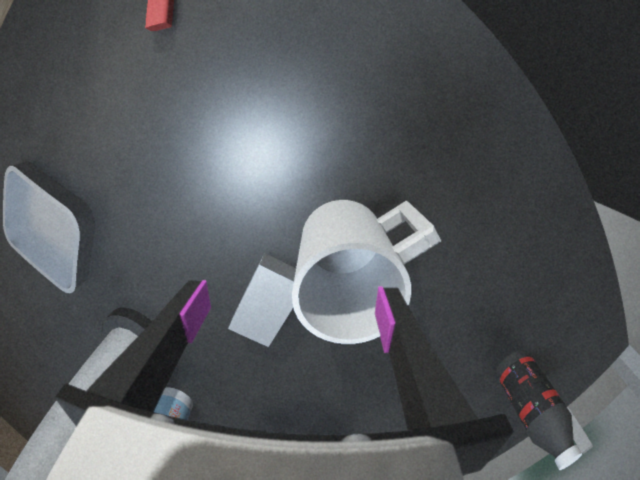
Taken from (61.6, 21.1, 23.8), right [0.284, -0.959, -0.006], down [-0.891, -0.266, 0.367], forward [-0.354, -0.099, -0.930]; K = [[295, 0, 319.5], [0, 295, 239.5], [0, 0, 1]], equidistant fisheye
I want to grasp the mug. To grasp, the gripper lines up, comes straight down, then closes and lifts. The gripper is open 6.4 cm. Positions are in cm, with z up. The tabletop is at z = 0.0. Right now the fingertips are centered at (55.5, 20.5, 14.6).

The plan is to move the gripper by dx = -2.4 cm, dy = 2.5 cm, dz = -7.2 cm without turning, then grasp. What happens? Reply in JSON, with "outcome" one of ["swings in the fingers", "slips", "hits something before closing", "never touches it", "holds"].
{"outcome": "hits something before closing"}

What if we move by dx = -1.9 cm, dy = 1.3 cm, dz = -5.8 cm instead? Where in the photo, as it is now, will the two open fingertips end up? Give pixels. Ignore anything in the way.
(217, 261) and (326, 265)

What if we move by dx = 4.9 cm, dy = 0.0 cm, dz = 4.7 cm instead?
(153, 210) and (509, 220)

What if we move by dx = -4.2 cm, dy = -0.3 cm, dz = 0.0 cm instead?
(208, 366) and (345, 375)

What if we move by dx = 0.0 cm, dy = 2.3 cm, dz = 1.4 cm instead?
(140, 294) and (316, 307)
